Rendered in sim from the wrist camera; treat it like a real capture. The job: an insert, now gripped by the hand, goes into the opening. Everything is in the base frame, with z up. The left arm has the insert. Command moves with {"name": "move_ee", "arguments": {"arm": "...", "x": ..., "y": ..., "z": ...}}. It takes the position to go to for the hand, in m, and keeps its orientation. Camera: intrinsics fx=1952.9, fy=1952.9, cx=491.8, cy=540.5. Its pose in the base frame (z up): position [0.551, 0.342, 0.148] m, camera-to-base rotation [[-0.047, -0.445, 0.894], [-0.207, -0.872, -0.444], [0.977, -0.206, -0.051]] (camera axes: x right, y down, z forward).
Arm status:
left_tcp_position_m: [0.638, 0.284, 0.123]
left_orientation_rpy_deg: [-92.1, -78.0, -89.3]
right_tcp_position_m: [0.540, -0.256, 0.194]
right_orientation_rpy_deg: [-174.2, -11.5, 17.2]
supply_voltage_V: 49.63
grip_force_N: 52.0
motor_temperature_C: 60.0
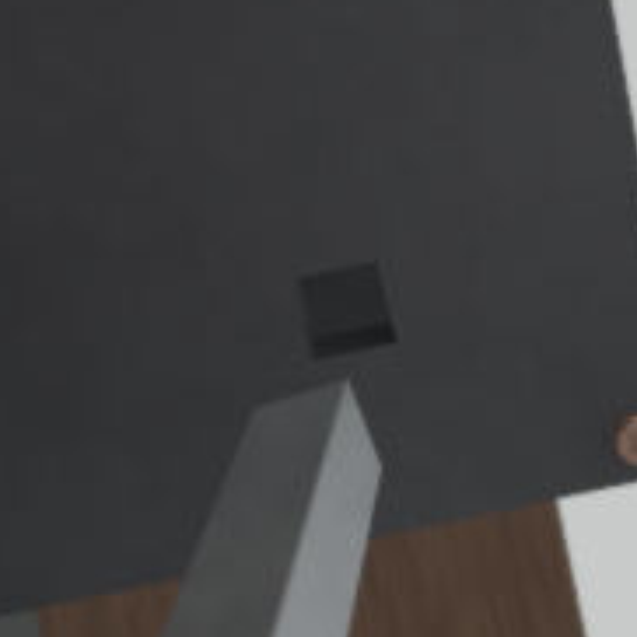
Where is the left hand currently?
[0.638, 0.284, 0.123]

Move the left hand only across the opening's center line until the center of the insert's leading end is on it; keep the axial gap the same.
{"name": "move_ee", "arguments": {"arm": "left", "x": 0.638, "y": 0.278, "z": 0.123}}

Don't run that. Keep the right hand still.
{"name": "move_ee", "arguments": {"arm": "right", "x": 0.540, "y": -0.256, "z": 0.194}}
